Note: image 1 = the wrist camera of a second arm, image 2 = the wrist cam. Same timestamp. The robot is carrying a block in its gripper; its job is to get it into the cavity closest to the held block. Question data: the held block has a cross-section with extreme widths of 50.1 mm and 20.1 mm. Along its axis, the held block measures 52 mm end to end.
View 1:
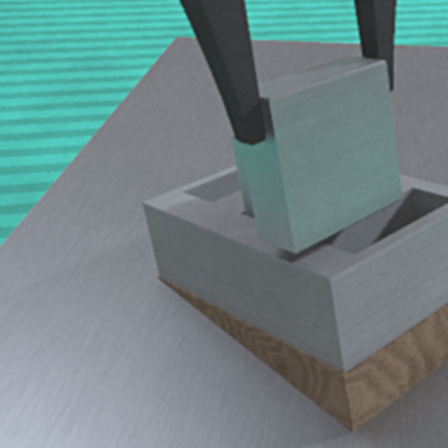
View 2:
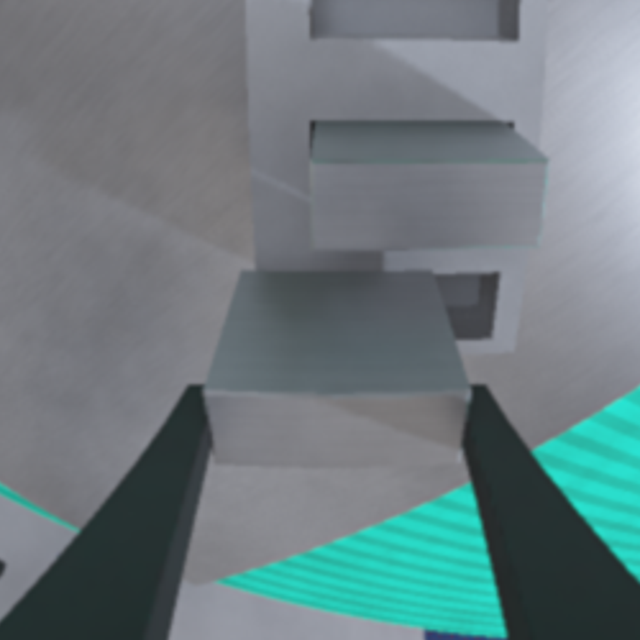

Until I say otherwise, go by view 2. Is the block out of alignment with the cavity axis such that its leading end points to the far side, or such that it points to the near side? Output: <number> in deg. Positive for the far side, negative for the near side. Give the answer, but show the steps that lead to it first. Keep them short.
If it were straight, the block would be seen about 30° from end-on
It's seen about 30° from end-on
Its tail end leans 30 - 30 = 0°
Final answer: 0
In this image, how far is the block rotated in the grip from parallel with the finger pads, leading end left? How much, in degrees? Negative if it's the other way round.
0
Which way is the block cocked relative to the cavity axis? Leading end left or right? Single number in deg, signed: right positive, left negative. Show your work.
Leading end at x=336, y=303
50 mm back along its center line: x=337, y=427
If it were straight, that would be at x=337, y=427
The difference has a component of 0.0 px right
At about 5.12 px/mm, that's 0.0 / 5.12 = 0.0 mm
Its tail end leans asin(0.0 / 50) = 0° that way
Final answer: 0
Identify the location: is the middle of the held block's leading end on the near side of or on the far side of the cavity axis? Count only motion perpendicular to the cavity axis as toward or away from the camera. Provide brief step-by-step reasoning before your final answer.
View 2: leading end at x=336, y=303, cavity at x=406, y=309
View 1: leading end at x=333, y=219, cavity at x=386, y=218
Let g be the gap along the axis, d the offset away from view 2's camera, and s the offset to the right in view 2
s ≈ -18.7 mm
In view 2 it looks -5.5 mm out along the axis: 0.52 g + 0.85 d + 0.09 s = -5.5
In view 1 it looks 2.1 mm out along the axis: 0.91 g - 0.27 d + 0.31 s = 2.1
Solving: g = 6.2 mm, d = -8.3 mm
Final answer: near side
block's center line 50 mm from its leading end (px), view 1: x=312, y=82
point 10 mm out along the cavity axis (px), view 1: x=383, y=193
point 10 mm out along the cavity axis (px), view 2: x=410, y=328
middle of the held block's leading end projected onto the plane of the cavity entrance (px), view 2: x=336, y=292
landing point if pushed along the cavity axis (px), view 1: x=335, y=235
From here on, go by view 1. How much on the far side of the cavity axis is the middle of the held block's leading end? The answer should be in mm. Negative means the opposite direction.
-8.0
